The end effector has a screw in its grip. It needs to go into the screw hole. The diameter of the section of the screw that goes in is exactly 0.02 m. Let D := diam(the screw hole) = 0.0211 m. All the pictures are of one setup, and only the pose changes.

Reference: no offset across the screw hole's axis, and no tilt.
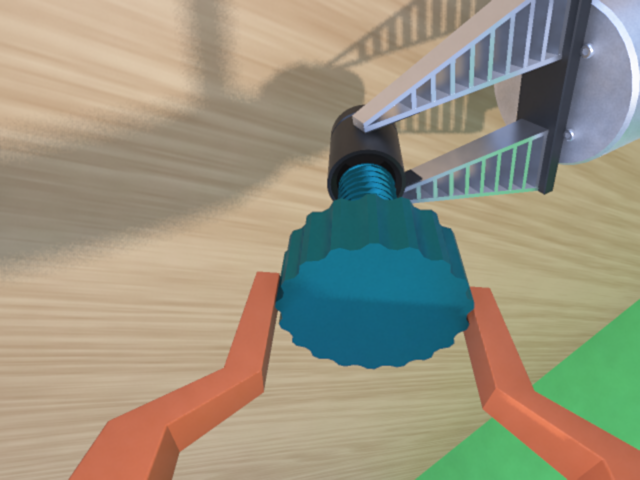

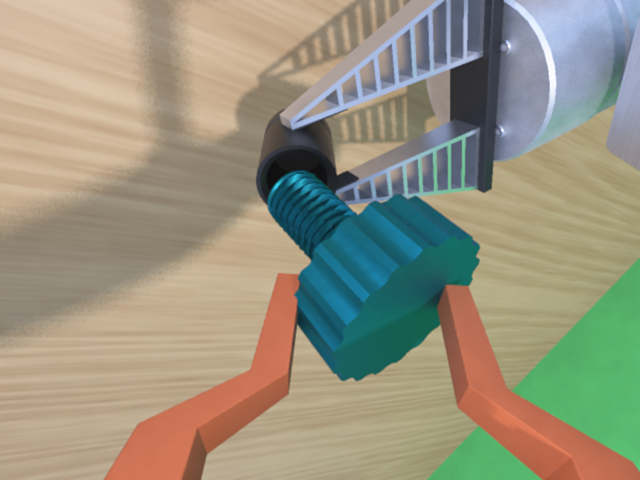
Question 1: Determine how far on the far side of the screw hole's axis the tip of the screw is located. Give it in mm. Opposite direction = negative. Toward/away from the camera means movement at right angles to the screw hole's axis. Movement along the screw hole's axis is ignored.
+1.5
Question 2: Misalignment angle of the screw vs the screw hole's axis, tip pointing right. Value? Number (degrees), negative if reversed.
-33
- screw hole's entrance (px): (297, 183)

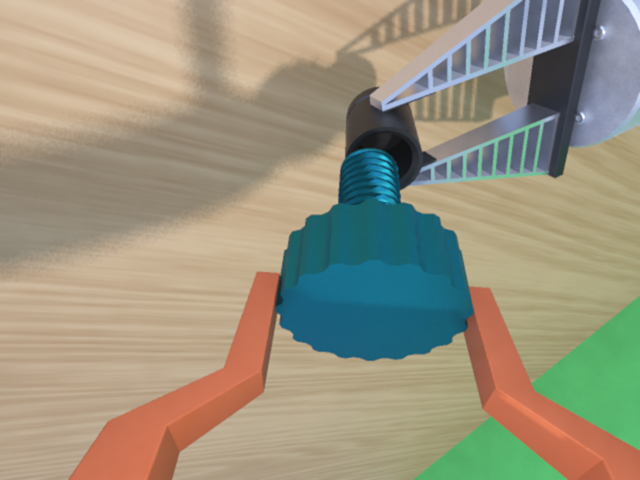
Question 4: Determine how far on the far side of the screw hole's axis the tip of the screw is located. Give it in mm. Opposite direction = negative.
-3.4
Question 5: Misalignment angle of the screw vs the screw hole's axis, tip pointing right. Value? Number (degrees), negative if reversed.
+2
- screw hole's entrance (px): (383, 162)

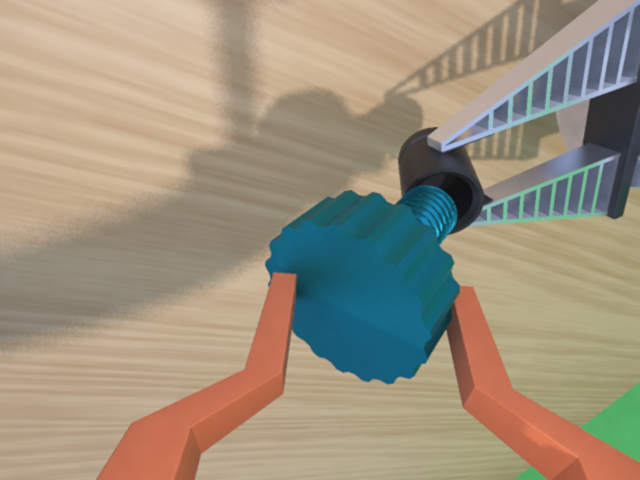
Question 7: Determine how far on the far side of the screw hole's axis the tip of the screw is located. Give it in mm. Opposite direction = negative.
-2.0
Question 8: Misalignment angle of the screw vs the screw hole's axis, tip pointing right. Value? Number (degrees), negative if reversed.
+27
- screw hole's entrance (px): (442, 203)

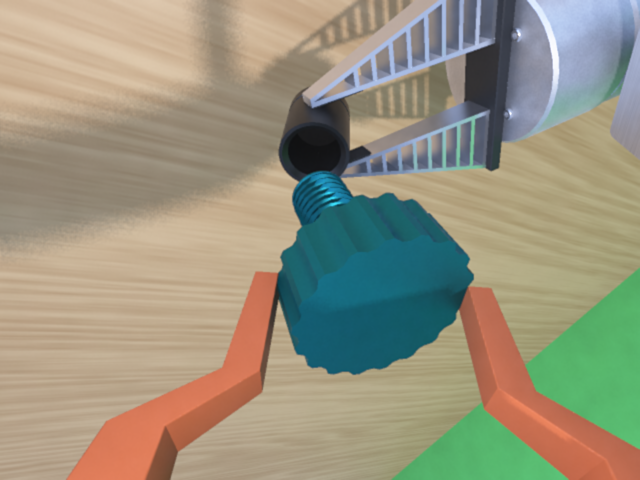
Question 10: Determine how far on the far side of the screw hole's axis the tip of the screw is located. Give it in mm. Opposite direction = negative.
+1.8
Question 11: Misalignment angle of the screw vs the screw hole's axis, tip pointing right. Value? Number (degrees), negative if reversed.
-20
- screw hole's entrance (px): (313, 155)

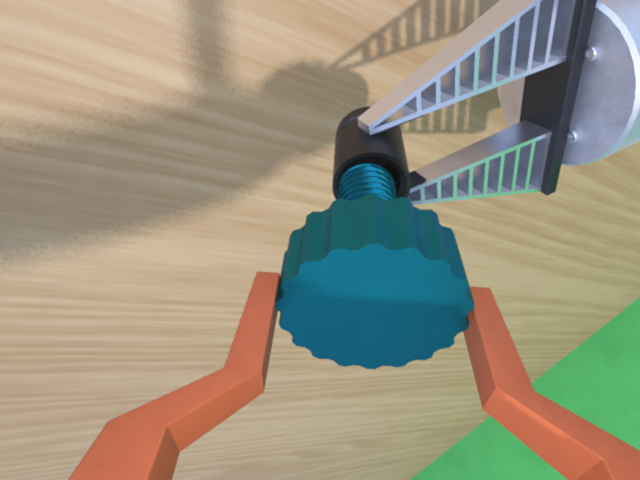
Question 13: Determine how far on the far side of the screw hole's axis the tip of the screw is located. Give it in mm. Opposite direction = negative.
-1.5
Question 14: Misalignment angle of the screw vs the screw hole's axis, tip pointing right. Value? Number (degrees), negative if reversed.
0
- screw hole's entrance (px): (371, 187)

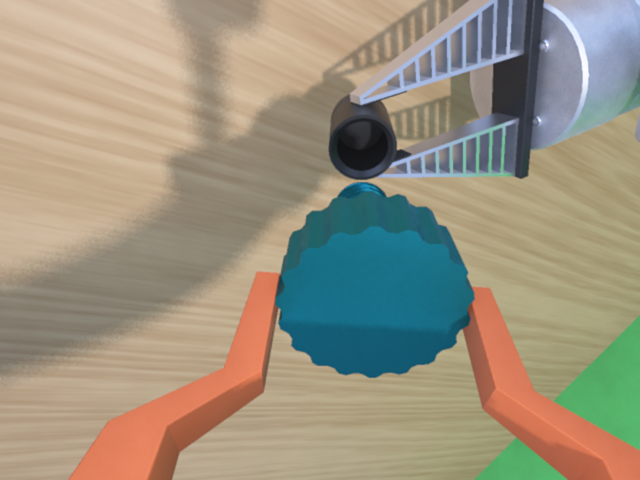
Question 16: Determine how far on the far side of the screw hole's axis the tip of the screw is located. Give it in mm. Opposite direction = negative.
+10.7
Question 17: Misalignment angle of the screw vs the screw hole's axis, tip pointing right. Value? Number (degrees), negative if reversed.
-1
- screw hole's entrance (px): (362, 148)

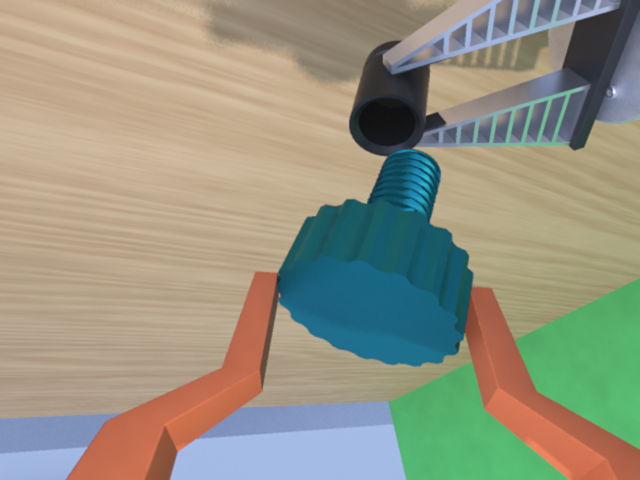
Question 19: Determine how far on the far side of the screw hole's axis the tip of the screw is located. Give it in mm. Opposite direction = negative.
-0.9
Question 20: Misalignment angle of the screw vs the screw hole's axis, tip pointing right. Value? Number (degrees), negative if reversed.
+8
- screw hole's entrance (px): (385, 127)
